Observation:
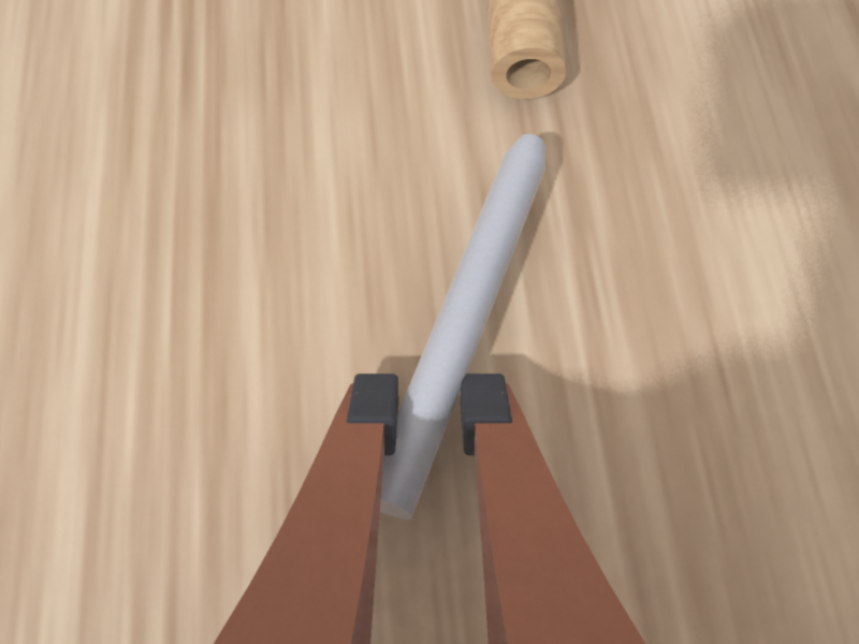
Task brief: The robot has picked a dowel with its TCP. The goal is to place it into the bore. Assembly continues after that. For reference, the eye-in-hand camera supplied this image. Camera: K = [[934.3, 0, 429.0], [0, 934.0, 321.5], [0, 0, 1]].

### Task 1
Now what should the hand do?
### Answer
Tilt the dowel's tail end 20 degrees to the right and 4 degrees away from the viewer, pivoting on its leading end. Shift the dowel 2.1 mm away from the viewer. Then push it straight in.
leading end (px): (532, 143)
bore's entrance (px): (528, 74)
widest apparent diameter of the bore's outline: 45 px
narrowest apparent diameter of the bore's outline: 30 px
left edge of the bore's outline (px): (506, 76)
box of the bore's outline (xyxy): [506, 58, 551, 89]
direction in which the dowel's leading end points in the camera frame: [0.35, -0.83, 0.43]
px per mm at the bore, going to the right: 4.8
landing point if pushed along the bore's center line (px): (527, 67)
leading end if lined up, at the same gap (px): (533, 149)
